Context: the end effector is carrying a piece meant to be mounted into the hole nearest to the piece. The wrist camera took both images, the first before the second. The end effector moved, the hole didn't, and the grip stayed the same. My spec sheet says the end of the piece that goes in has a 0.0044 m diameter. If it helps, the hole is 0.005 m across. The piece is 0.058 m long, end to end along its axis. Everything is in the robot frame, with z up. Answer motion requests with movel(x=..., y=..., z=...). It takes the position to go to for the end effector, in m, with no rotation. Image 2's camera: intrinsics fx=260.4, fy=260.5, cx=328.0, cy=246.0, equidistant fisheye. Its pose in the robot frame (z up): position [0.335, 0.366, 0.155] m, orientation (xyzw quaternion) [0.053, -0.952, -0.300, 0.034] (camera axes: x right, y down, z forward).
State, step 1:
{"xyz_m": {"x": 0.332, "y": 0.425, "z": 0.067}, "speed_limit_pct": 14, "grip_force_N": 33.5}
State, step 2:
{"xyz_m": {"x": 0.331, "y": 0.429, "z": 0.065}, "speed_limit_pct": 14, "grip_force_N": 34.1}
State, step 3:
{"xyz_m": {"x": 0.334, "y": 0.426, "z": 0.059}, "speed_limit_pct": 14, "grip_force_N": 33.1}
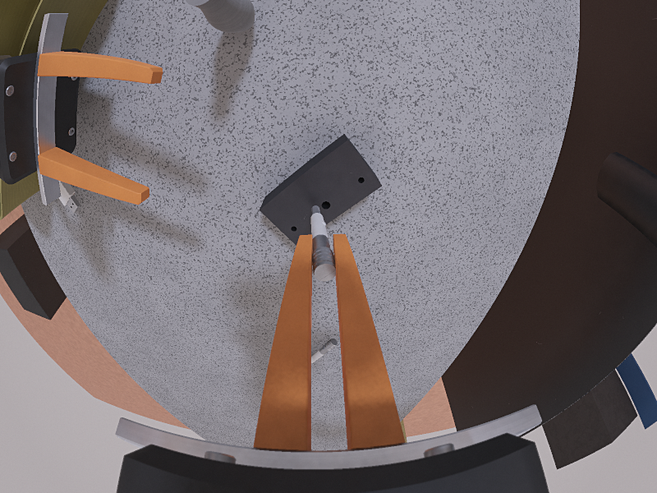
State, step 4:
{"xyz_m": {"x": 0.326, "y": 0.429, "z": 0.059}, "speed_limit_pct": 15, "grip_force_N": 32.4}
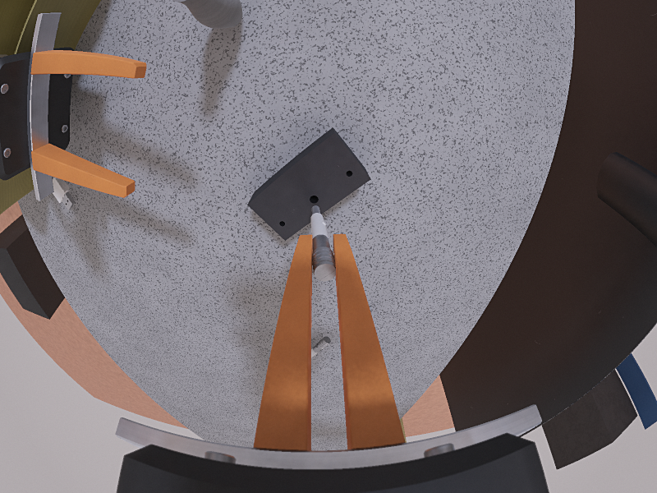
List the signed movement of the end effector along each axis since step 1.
{"x": -0.006, "y": 0.004, "z": -0.008}

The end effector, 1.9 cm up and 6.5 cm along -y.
movel(x=0.326, y=0.364, z=0.078)
